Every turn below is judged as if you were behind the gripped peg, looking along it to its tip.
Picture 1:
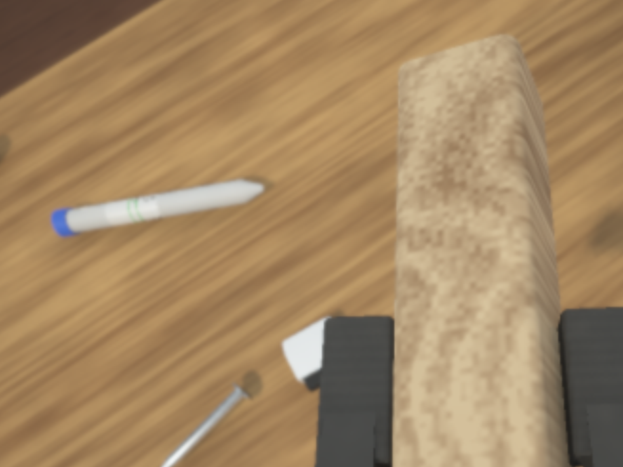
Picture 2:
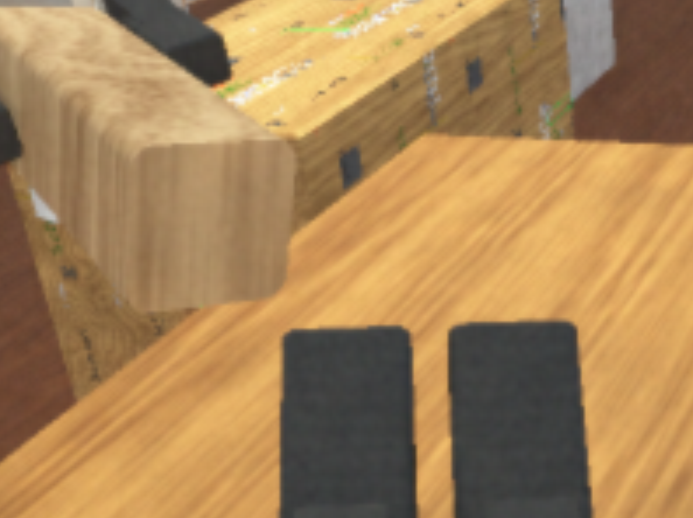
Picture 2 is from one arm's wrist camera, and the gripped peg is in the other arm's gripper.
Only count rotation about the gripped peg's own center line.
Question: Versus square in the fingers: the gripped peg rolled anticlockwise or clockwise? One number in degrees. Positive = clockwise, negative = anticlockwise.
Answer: -18

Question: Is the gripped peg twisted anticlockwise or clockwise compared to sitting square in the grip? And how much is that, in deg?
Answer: 18° anticlockwise
